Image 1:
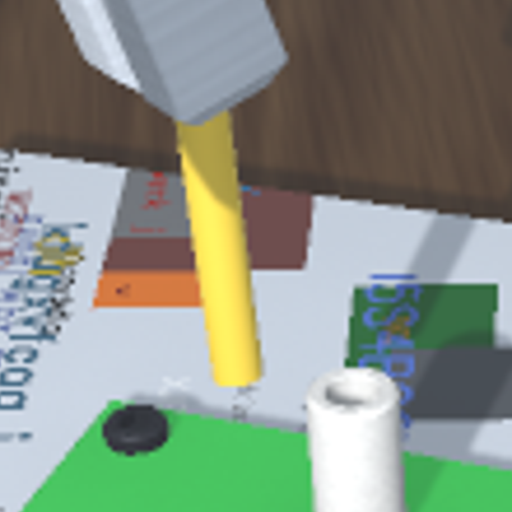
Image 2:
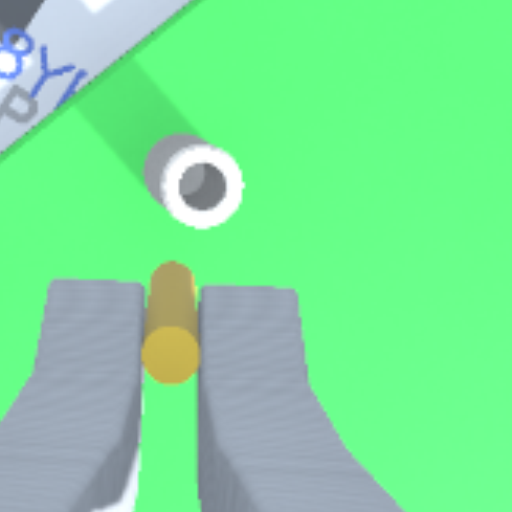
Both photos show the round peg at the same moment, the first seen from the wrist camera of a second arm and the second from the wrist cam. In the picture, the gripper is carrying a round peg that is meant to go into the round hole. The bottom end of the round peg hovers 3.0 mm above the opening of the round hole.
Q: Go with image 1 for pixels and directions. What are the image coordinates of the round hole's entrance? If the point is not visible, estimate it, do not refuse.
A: (352, 390)

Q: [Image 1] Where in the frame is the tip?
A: (238, 375)

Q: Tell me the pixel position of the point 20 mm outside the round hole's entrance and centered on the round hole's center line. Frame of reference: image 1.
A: (336, 179)

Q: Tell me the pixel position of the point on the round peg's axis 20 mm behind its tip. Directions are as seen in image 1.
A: (206, 148)

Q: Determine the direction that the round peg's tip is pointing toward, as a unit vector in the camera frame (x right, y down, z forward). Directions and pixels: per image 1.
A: [0.11, 0.87, 0.48]

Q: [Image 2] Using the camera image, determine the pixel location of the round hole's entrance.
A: (202, 186)

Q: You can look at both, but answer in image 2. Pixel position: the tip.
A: (172, 284)

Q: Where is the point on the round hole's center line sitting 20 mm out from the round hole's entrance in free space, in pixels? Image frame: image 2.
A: (237, 210)

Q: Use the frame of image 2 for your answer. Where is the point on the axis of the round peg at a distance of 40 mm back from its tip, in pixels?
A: (170, 355)

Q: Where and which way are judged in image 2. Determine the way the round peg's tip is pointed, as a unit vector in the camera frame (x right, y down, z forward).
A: [0.08, 0.07, 0.99]

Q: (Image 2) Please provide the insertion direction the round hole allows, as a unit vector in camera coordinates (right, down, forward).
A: [-0.06, 0.04, 1.00]

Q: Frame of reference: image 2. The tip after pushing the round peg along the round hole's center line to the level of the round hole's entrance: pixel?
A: (168, 279)

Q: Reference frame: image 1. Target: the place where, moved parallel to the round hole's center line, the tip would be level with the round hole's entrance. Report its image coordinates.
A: (241, 405)

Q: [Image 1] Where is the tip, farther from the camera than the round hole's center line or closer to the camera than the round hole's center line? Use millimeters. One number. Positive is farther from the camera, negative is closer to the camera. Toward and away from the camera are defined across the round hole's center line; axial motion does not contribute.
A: -0.9

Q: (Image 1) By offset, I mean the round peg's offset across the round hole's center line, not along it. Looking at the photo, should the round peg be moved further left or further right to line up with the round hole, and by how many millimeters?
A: Further right, 9.3 mm

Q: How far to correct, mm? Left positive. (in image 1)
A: -9.3 mm

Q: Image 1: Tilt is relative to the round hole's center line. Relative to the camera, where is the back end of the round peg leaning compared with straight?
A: Away from the camera

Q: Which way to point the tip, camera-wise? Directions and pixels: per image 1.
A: Away from the camera.

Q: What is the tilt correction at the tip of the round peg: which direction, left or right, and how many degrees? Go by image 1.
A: Left, 2°

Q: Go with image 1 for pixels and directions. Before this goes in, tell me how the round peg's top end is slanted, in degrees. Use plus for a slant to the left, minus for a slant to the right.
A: +2°
